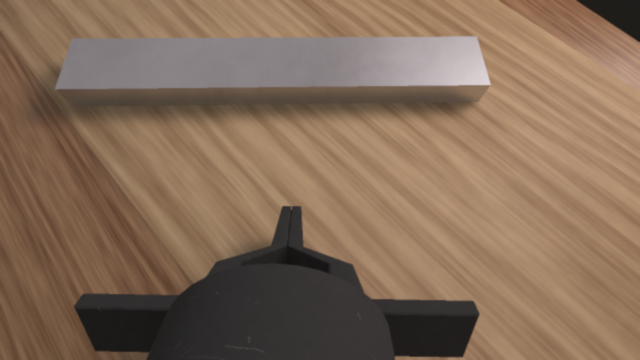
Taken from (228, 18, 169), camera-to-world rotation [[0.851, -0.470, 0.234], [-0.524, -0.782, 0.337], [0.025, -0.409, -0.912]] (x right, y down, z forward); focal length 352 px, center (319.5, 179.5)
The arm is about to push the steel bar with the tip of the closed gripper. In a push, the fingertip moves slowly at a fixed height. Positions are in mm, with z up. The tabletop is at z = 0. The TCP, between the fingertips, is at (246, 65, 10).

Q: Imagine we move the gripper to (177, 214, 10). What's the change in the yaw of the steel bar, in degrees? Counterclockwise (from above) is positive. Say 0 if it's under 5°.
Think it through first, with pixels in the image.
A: The push goes from (292, 220) to (54, 66).
In the image, it goes mostly left.
The center of mass is at (279, 70).
The push's line passes below the center of mass.
Pushing left, below the center of mass, turns it clockwise.
Answer: -7

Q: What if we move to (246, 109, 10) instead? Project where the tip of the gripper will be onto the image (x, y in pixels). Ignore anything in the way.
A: (249, 151)

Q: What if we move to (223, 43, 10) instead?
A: (271, 289)

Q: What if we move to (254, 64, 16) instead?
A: (307, 211)

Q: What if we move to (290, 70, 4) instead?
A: (360, 174)
